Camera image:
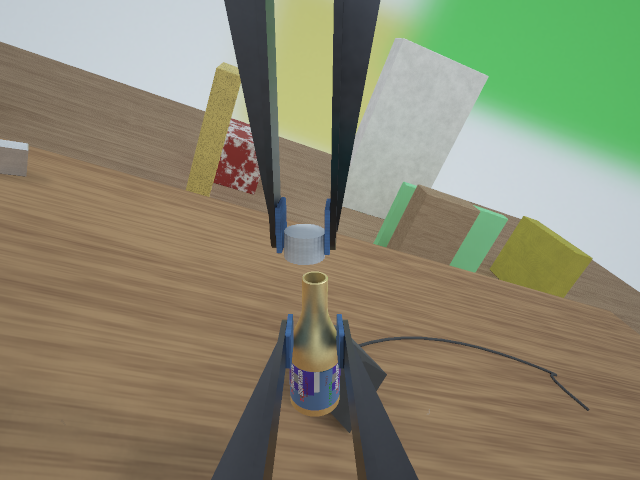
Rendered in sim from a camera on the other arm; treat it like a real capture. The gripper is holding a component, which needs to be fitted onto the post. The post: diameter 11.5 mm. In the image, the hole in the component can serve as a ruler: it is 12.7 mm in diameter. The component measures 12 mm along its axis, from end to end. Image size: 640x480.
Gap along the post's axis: 0.0089 m
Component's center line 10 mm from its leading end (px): (304,234)
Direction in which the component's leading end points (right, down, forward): [-0.02, 0.93, 0.36]
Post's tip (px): (314,277)
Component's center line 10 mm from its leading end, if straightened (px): (304,235)

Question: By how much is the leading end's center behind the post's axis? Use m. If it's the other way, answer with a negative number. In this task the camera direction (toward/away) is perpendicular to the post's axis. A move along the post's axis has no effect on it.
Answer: 0.0031

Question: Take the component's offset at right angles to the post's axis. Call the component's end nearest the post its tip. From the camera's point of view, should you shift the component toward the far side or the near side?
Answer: The near side
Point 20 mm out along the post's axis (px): (314,235)
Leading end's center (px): (304,256)

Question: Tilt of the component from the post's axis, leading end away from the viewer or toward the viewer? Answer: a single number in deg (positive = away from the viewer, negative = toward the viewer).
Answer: -2
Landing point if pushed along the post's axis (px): (304,274)
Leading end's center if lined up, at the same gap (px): (314,259)
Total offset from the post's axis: 0.0055 m
